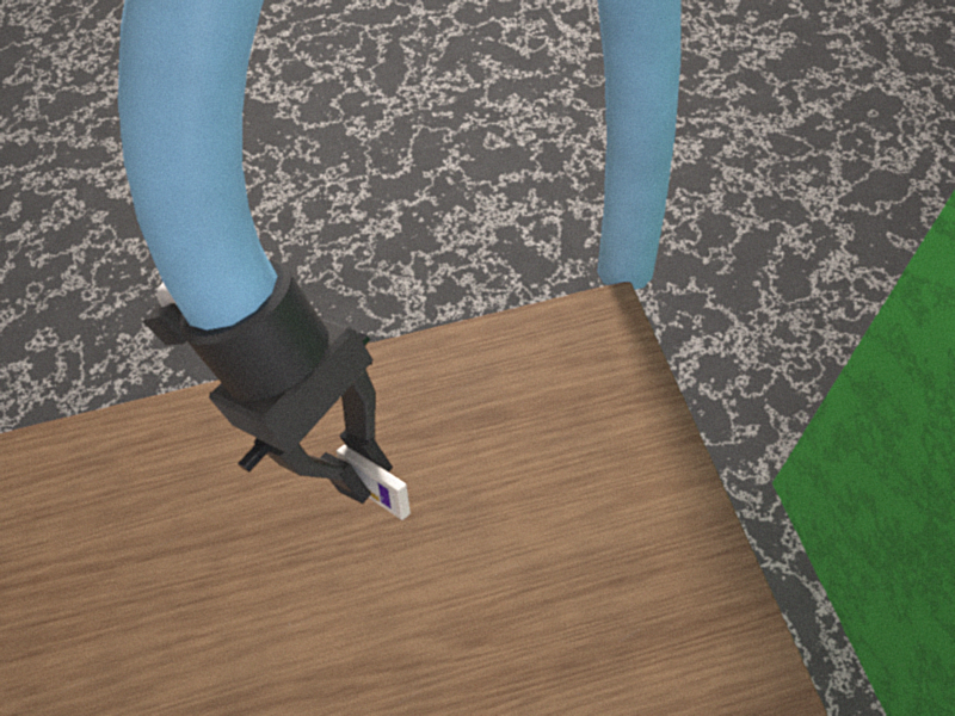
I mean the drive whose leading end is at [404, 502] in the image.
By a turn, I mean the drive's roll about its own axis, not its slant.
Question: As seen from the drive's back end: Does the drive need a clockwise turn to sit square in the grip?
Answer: Yes
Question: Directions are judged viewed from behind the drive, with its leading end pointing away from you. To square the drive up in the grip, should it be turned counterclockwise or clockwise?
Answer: Clockwise
